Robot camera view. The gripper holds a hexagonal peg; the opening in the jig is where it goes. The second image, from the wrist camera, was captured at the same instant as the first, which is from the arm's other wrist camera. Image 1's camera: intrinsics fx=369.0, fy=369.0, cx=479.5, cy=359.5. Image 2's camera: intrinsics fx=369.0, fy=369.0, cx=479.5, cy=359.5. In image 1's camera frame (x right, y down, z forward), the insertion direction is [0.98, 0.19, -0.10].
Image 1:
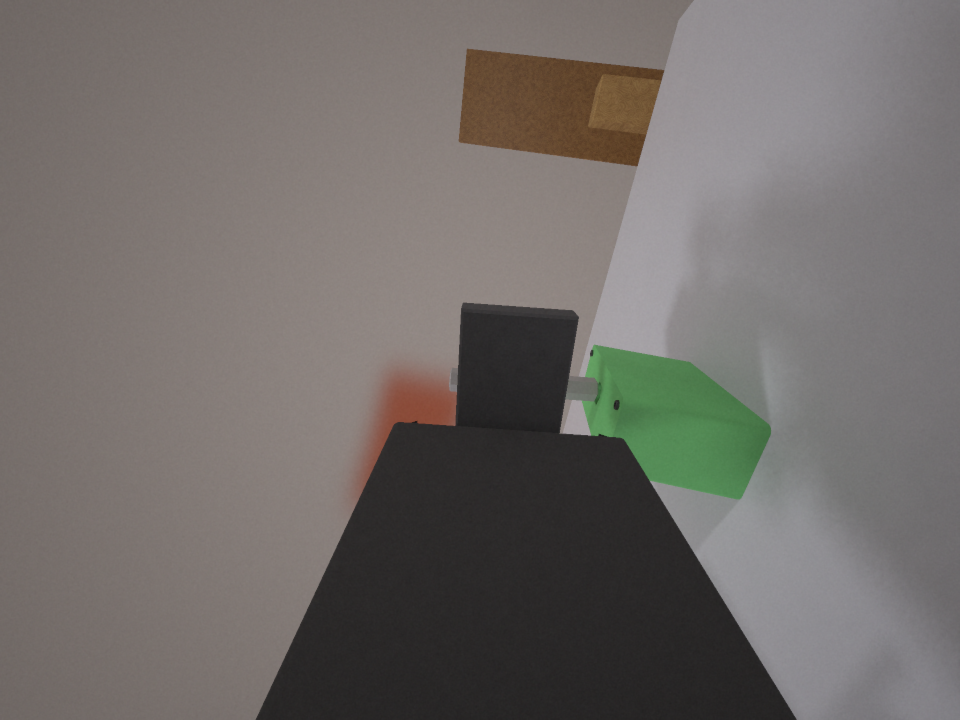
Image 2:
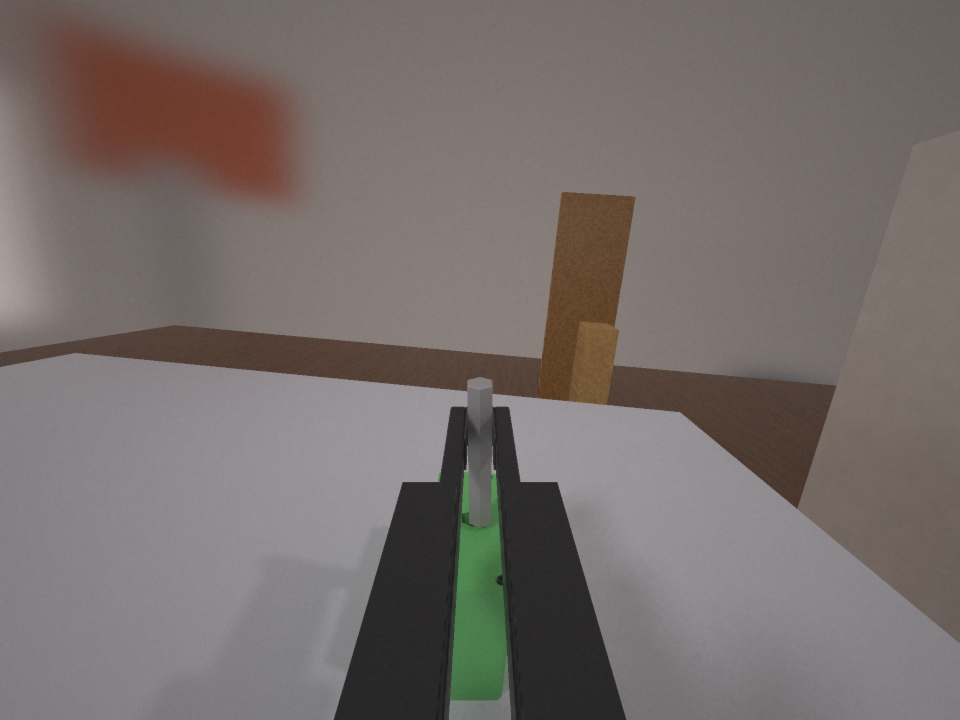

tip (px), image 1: [595, 389]
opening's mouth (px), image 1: [597, 393]
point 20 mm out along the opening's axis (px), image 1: [561, 386]
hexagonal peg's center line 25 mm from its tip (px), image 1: [549, 386]
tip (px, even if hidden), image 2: [479, 519]
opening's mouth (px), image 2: [472, 518]
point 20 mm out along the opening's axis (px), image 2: [475, 485]
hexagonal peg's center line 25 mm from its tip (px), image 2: [479, 480]
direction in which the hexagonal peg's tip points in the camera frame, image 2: [0.00, 0.93, 0.36]
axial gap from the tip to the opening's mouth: 2.8 mm
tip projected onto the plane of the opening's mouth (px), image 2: [479, 524]
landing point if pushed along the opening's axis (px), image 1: [600, 390]
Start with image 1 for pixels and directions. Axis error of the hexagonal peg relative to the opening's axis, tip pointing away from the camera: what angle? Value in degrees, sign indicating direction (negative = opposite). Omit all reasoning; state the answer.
5
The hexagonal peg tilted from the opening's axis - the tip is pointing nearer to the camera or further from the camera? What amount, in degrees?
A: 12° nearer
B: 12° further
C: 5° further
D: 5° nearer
C
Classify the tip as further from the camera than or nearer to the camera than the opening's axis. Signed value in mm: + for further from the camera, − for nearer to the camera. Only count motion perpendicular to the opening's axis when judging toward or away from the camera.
-5.4
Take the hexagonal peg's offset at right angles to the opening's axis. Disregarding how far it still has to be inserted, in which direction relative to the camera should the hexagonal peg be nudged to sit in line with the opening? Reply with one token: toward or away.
away
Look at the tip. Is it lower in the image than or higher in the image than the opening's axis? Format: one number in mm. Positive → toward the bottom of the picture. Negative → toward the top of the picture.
-1.7
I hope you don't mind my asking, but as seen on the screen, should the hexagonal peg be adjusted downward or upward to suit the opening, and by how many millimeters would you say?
Downward, 1.7 mm
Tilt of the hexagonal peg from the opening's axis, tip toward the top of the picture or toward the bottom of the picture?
up
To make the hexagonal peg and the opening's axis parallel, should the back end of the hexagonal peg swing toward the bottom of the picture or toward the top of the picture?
up
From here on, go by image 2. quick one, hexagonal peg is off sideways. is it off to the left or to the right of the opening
to the right
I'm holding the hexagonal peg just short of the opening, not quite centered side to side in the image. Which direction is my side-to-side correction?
Leftward.
